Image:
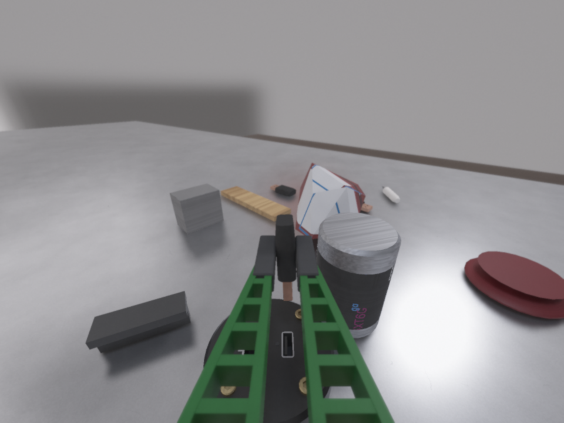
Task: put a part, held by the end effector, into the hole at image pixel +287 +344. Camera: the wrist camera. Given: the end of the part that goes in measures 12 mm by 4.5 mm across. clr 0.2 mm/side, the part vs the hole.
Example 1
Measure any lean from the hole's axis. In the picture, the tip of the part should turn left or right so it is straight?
left

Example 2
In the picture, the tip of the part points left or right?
right

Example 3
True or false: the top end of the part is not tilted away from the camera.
False

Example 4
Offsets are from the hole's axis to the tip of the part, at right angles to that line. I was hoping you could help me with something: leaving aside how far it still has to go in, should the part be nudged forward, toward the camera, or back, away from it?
forward
